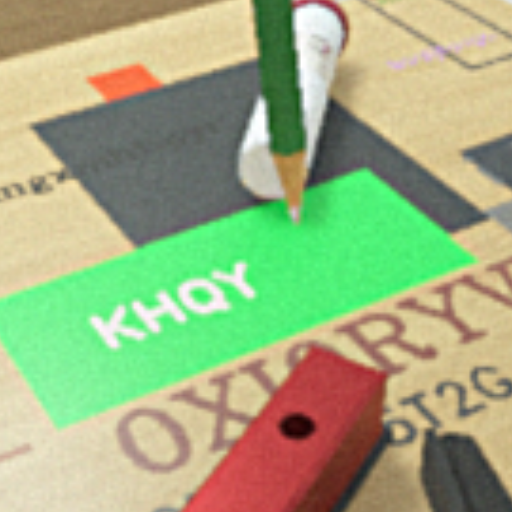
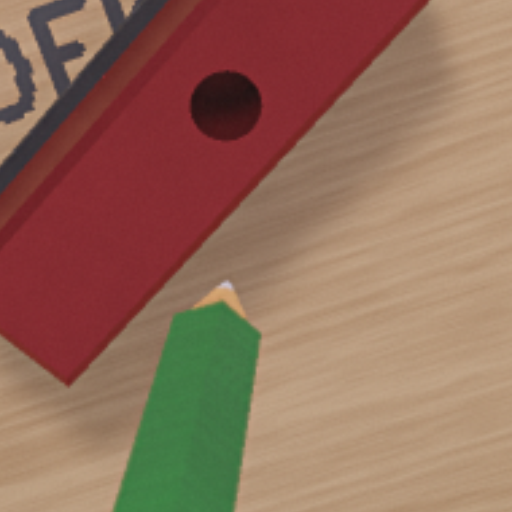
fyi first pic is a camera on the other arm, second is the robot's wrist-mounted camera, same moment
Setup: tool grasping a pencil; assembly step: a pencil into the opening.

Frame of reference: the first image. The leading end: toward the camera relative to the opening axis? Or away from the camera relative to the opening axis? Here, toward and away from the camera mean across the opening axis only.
Toward
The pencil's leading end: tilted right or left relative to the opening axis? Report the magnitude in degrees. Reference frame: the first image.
Right, 7°
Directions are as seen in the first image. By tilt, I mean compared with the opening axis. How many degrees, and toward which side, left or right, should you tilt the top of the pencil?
7 degrees, right
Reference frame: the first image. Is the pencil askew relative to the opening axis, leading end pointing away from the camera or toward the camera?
Toward
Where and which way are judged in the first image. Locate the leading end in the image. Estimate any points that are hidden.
(296, 222)
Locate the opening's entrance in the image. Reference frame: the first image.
(296, 426)
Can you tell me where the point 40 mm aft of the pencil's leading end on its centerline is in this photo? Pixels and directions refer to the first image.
(278, 52)
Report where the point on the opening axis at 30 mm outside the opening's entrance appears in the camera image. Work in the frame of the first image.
(300, 338)
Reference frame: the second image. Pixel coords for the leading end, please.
(226, 286)
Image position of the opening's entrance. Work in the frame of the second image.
(226, 106)
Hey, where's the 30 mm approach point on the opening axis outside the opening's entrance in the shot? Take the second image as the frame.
(234, 173)
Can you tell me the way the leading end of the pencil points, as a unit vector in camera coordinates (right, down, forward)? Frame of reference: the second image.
[0.11, -0.35, 0.93]
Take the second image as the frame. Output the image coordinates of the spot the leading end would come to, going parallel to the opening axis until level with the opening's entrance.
(209, 112)
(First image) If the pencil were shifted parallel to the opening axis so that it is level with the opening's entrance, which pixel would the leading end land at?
(289, 430)
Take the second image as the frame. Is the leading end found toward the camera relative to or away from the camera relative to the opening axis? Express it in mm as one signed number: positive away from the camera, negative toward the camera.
1
